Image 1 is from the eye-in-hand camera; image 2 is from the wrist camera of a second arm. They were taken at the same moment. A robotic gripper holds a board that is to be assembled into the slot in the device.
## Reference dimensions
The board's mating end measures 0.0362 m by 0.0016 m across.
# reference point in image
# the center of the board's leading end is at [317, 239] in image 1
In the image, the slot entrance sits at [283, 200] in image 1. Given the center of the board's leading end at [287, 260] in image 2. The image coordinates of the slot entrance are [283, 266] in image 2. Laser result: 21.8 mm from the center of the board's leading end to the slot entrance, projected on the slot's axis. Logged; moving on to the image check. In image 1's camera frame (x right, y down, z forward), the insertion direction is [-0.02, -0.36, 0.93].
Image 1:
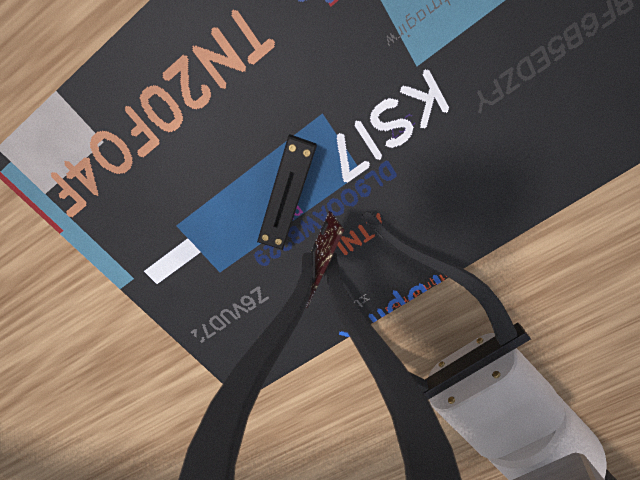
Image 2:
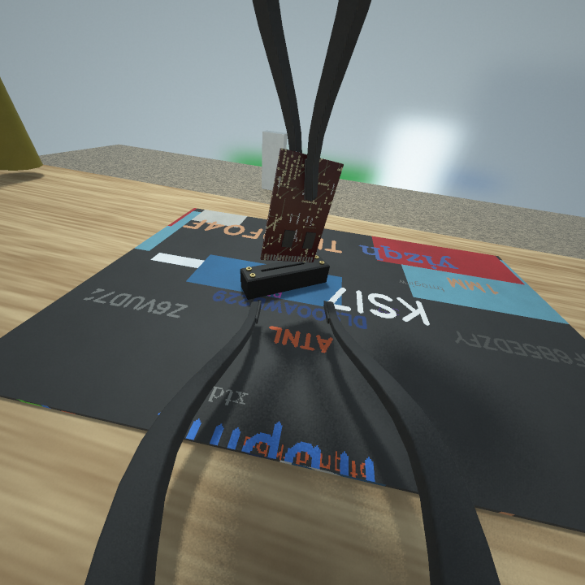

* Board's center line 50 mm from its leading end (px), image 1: [322, 263]
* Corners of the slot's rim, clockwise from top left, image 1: [290, 172], [293, 173], [276, 227], [273, 226]
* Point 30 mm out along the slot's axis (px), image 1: [279, 215]
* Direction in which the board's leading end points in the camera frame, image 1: [-0.05, -0.20, 0.98]
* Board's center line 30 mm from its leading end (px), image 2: [299, 214]
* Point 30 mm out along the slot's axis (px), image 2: [286, 230]
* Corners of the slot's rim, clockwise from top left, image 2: [261, 270], [303, 262], [304, 263], [262, 271]
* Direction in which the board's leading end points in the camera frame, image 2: [-0.23, 0.82, 0.53]
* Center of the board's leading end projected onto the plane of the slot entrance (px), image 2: [285, 287]
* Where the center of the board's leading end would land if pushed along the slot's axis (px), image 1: [316, 227]

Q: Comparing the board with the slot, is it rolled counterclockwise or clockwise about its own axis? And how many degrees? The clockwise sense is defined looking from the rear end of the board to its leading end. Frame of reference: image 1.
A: Clockwise, 6 deg

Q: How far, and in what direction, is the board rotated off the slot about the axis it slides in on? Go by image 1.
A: 6 degrees clockwise

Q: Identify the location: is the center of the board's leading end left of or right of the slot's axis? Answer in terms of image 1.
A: Right

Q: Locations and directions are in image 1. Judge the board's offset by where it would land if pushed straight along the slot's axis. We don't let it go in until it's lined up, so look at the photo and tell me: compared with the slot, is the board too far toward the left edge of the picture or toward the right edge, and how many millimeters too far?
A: Toward the right edge, 22 mm

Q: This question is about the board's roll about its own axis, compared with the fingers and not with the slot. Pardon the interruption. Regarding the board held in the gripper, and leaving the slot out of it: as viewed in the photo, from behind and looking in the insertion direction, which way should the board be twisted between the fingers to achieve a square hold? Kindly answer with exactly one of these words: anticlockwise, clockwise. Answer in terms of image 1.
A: anticlockwise

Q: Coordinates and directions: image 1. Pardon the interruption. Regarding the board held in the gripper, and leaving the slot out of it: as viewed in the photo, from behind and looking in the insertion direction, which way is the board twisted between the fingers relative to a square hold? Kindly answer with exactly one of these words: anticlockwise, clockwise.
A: clockwise

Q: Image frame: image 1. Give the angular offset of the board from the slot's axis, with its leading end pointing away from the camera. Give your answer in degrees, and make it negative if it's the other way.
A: +10

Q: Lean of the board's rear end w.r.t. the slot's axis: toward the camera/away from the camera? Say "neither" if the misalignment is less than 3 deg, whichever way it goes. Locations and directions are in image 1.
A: Toward

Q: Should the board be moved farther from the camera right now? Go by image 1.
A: No

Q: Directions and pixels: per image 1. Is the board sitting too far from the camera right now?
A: Yes
